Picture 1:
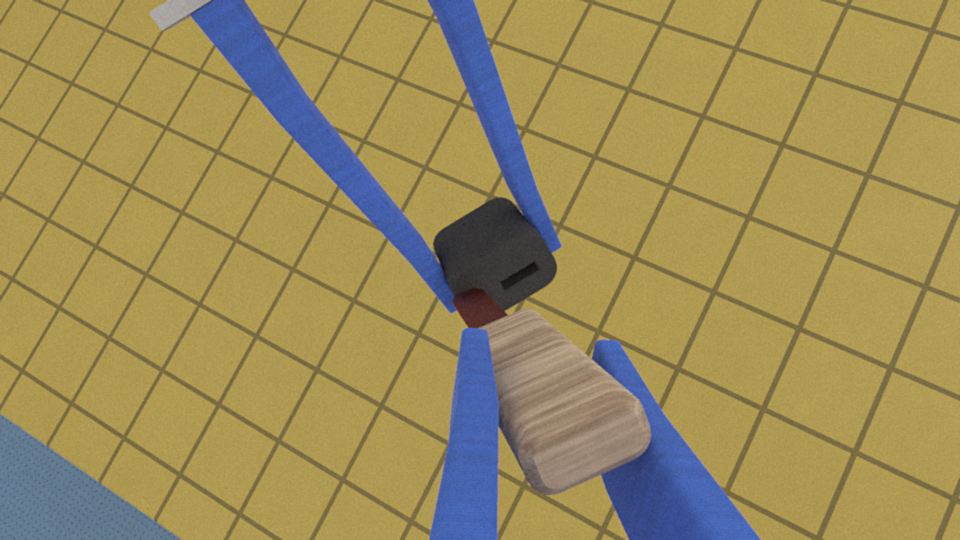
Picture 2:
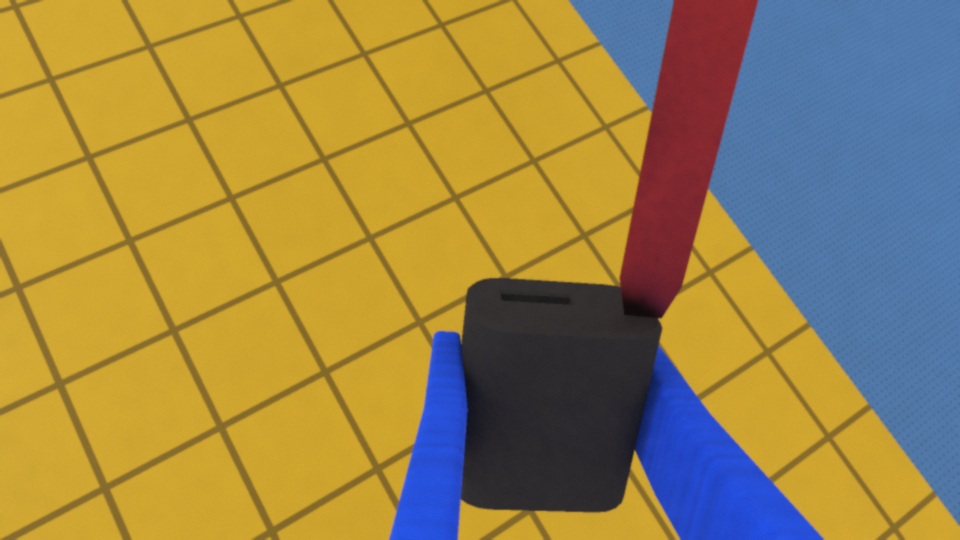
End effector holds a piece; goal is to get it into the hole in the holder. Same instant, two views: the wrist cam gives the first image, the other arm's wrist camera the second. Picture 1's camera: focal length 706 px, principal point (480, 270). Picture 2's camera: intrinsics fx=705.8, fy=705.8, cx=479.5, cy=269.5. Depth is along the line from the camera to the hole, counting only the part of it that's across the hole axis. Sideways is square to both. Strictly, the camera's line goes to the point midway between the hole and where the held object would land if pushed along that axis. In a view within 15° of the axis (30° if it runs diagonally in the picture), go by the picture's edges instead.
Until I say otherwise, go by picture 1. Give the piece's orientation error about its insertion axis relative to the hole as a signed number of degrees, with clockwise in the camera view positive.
10°
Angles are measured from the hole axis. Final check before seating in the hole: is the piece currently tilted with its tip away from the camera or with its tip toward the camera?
It is tilted with its tip 14° away from the camera.
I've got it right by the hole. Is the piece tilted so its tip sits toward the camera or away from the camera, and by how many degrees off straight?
Tip away from the camera, 14°
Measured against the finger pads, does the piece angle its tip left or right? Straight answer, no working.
Left
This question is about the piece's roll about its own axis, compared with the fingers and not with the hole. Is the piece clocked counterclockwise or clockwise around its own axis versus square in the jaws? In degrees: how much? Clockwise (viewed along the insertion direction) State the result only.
Counterclockwise, 28°
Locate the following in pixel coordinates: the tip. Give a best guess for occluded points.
(464, 292)
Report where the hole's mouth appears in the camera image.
(520, 276)
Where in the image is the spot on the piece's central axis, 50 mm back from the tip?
(491, 326)
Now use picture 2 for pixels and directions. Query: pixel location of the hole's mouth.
(536, 297)
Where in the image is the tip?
(642, 315)
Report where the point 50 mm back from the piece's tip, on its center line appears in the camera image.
(703, 53)
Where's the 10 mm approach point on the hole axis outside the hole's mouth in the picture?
(544, 249)
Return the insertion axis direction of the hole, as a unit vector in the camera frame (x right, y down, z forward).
[-0.10, 0.92, 0.39]
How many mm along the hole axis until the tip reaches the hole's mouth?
0.4 mm
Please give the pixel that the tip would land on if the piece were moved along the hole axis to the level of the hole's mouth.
(642, 317)
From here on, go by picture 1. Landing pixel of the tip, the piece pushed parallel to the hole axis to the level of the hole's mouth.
(464, 291)
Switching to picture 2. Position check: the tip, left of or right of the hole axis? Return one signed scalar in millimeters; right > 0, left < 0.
20.1
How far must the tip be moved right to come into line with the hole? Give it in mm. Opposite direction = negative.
-20.1
